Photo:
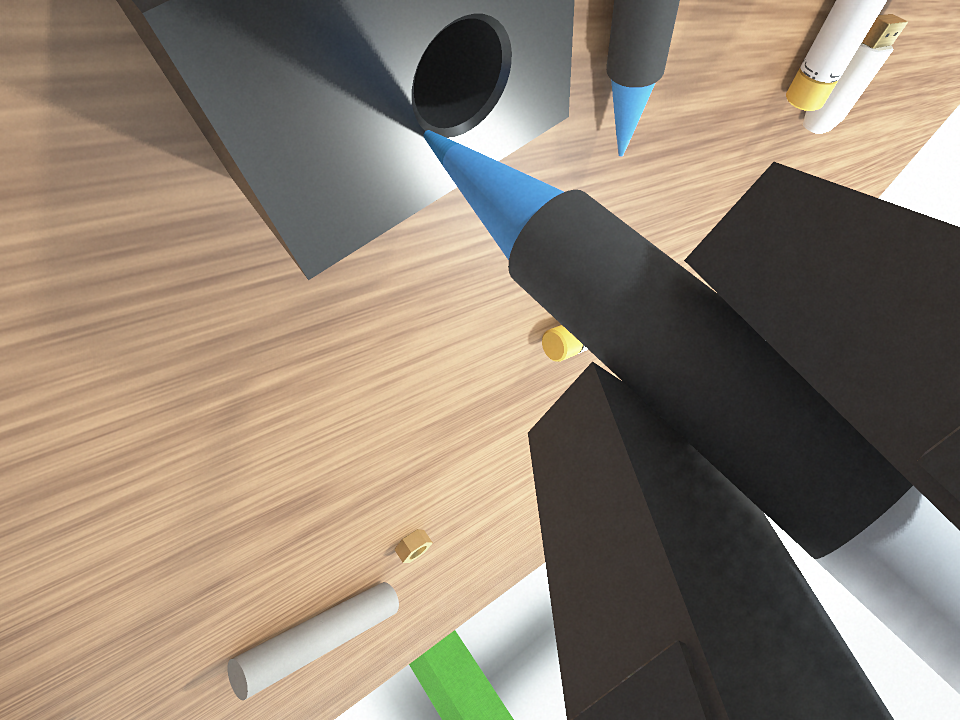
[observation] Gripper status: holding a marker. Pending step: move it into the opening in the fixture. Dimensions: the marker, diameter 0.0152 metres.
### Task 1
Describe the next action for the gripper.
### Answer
Swing the marker's rear end 2° toward the bottom of the picture, pivoting on its leading end. Move the marker 9.8 mm toward the top of the picture. Then guide it straight in.
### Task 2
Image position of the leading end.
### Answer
(427,134)
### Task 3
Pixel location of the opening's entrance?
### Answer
(463,80)
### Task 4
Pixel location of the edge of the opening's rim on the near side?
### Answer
(432,49)
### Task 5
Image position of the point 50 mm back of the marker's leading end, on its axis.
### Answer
(663,334)
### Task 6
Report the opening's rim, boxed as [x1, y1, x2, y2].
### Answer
[418, 21, 506, 131]
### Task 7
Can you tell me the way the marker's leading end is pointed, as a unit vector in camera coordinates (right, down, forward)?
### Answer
[-0.62, -0.66, 0.43]
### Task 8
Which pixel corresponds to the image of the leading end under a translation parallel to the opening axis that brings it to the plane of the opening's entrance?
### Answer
(426,134)
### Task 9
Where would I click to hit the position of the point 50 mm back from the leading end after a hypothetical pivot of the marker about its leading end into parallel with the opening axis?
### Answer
(653,345)
